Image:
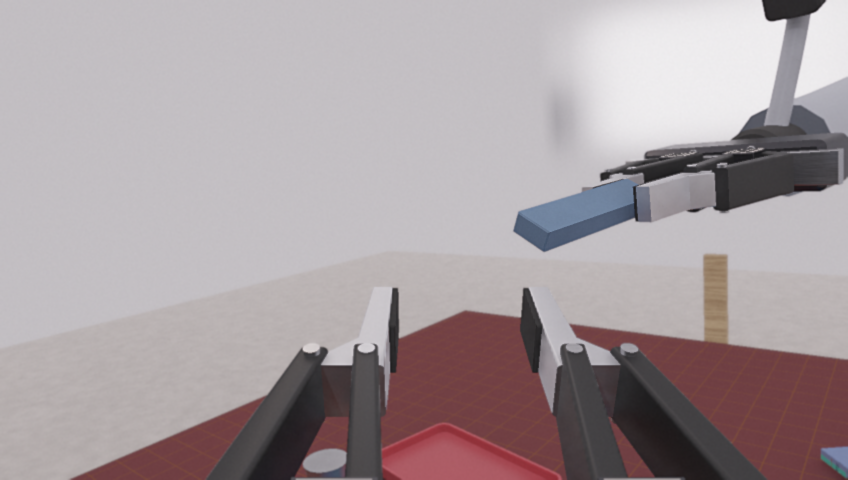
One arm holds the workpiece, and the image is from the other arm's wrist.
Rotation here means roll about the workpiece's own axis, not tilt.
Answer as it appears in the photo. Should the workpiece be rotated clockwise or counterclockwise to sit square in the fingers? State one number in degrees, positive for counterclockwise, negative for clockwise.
+27
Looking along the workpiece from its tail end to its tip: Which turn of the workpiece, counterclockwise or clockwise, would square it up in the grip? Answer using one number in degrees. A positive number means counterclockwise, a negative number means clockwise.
-27
